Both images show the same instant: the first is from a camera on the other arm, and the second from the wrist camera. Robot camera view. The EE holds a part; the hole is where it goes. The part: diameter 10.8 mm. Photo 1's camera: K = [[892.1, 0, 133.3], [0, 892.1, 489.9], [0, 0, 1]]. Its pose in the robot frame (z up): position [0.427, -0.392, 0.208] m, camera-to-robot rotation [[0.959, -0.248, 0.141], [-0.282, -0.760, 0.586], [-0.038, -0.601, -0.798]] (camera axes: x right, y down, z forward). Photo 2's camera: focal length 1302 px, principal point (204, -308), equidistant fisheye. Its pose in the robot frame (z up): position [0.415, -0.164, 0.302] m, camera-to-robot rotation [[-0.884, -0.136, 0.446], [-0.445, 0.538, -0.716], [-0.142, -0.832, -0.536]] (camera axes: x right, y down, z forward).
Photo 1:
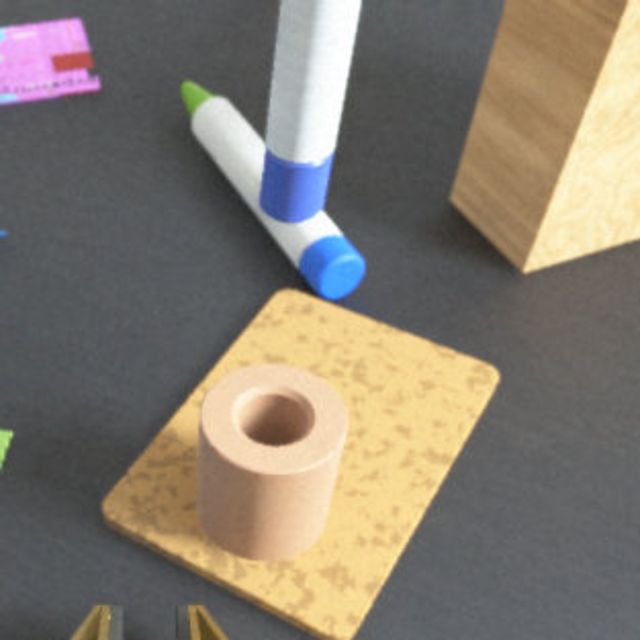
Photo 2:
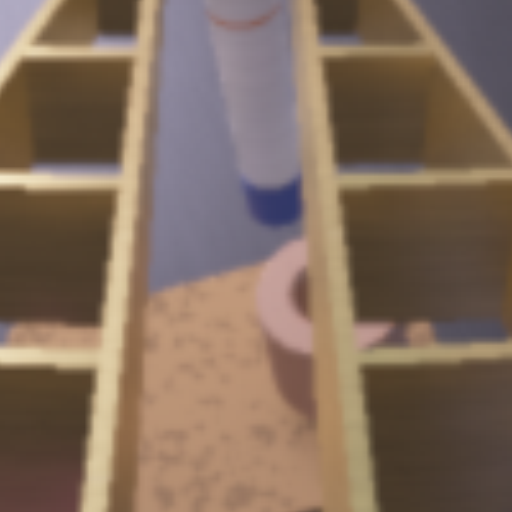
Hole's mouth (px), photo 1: (273, 415)
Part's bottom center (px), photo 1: (290, 207)
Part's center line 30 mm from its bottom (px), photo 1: (315, 31)
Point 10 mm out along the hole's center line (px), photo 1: (277, 380)
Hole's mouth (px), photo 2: (330, 292)
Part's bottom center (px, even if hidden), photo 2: (278, 205)
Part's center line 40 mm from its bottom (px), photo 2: (251, 50)
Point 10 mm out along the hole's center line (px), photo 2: (326, 267)
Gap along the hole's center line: 42.9 mm
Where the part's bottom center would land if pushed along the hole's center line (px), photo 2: (300, 323)
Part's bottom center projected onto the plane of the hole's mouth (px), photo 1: (269, 382)

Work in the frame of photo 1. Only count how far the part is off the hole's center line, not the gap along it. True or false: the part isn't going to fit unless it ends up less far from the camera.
True

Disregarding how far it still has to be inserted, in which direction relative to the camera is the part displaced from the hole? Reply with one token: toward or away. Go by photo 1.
away

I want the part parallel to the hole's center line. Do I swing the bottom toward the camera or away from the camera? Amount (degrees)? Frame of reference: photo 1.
Toward, 1.1 degrees

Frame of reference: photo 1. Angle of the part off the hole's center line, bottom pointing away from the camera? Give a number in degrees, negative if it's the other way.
1.1

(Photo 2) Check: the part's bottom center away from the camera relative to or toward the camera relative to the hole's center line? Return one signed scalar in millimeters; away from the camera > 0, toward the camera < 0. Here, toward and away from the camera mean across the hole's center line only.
-6.1

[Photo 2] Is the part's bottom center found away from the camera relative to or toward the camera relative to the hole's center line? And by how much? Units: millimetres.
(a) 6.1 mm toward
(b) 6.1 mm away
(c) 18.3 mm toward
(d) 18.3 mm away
a

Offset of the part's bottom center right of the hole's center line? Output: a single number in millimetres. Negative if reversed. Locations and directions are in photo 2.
-6.7
